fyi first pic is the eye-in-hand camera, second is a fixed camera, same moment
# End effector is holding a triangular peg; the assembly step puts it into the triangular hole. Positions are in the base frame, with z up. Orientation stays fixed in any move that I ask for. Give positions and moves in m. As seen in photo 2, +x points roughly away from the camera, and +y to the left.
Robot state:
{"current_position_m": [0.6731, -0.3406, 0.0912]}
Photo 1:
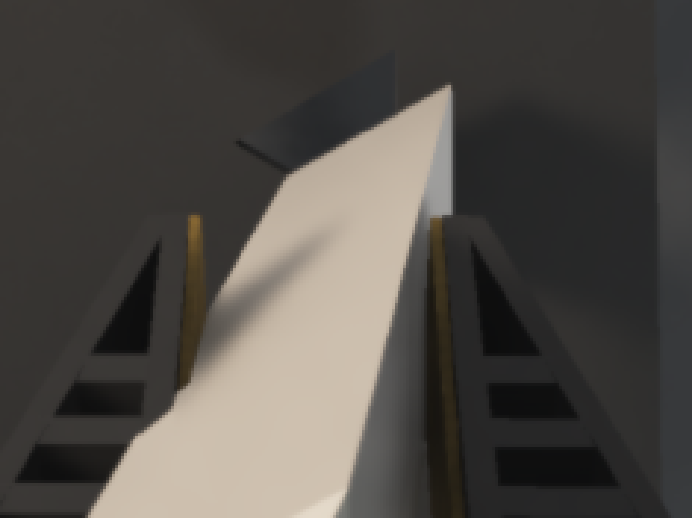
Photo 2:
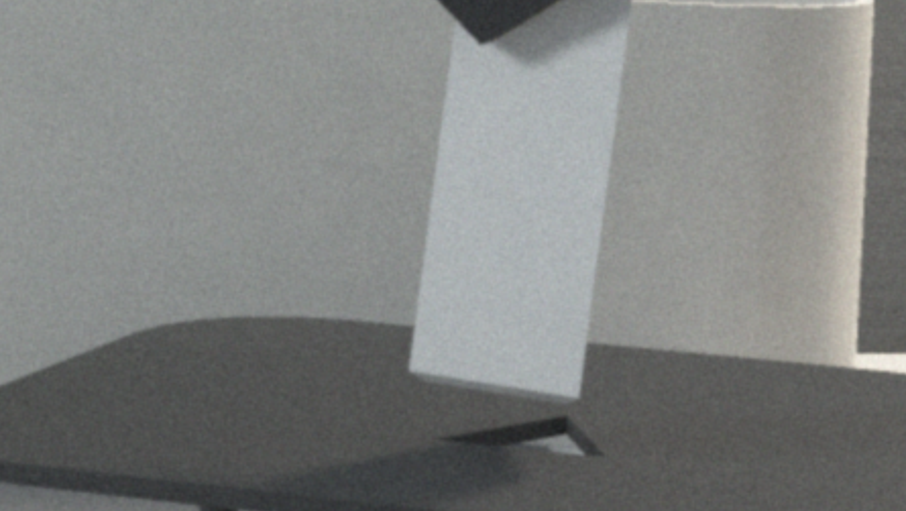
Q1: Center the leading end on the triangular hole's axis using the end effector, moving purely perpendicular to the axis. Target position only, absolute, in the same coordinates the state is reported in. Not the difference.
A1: [0.6778, -0.3434, 0.0912]
